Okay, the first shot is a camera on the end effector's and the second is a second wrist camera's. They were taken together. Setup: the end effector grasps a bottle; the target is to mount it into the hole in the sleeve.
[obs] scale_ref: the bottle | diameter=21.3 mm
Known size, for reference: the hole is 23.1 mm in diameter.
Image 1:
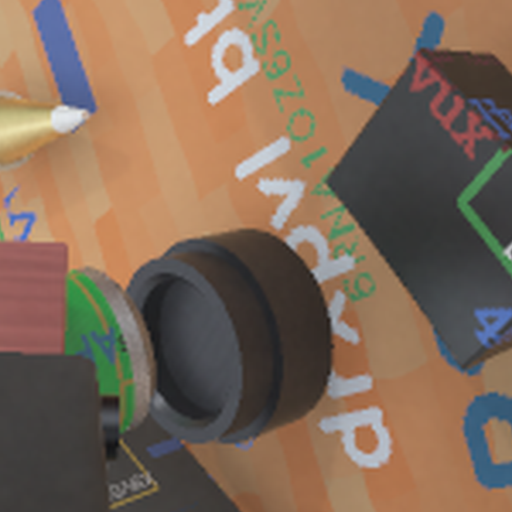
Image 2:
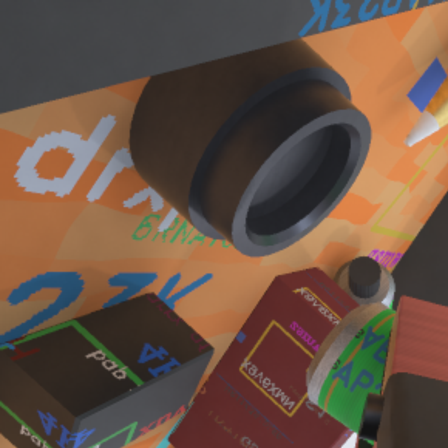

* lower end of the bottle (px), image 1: [120, 343]
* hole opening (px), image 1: [176, 352]
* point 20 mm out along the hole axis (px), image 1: [69, 383]
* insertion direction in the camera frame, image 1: [0.83, -0.22, 0.52]
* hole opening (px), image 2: [306, 187]
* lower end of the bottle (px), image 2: [339, 345]
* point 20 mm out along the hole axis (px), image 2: [394, 270]
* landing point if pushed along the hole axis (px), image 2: [253, 266]
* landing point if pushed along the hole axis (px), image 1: [238, 311]

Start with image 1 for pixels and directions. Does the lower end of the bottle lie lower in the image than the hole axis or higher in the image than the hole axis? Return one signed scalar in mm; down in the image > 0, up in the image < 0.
-3.3

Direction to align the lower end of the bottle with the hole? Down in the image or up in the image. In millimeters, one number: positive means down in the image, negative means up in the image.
3.3

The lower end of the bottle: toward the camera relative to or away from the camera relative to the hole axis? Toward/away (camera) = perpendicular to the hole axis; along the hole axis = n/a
toward

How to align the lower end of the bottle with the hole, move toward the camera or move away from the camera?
away

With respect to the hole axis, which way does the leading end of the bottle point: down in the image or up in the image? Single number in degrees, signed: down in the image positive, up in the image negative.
-2

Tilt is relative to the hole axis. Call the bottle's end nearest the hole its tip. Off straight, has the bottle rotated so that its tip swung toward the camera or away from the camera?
Toward the camera
